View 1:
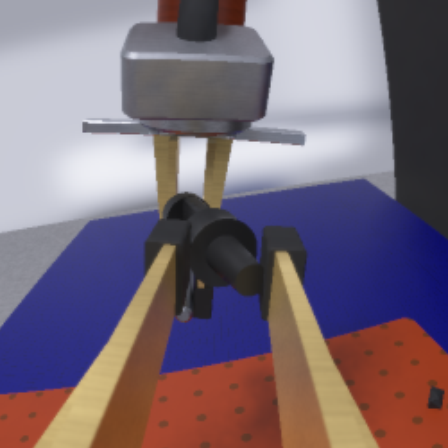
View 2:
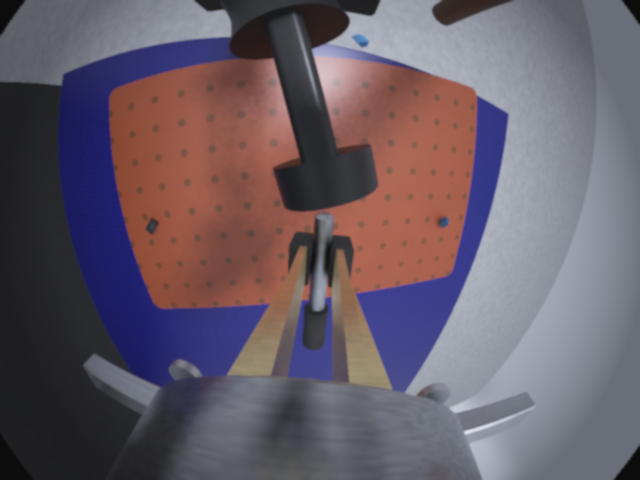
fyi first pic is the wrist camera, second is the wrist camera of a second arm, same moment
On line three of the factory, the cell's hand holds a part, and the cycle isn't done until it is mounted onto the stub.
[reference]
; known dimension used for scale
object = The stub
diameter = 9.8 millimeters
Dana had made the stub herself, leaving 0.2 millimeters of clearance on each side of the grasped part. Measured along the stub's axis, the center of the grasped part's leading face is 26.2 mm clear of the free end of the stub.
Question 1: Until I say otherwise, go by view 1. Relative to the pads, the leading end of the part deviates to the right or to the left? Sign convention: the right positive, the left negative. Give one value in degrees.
-22

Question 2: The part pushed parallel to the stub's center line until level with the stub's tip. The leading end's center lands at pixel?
[187, 199]

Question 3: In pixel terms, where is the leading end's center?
[184, 214]

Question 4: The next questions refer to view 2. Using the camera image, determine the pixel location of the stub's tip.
[324, 213]

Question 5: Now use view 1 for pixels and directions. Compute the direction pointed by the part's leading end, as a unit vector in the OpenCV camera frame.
[-0.35, -0.29, 0.89]

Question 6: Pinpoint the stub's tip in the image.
[183, 316]

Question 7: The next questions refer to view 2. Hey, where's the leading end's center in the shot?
[330, 193]

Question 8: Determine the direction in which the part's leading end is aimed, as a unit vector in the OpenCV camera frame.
[0.23, 0.89, 0.40]

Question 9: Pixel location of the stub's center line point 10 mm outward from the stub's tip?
[326, 193]

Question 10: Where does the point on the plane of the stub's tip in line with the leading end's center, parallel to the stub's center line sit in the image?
[320, 296]

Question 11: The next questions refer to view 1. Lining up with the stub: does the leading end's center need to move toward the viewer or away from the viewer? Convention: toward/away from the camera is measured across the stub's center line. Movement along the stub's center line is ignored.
Away

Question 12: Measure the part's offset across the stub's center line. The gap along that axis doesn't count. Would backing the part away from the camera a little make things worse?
No

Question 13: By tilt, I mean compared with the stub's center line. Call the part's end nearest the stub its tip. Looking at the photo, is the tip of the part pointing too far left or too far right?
It's pointing too far left.

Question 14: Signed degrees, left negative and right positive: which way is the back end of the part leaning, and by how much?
+18°

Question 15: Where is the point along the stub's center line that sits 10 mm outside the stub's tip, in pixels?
[182, 325]

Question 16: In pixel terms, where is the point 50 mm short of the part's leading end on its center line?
[228, 257]
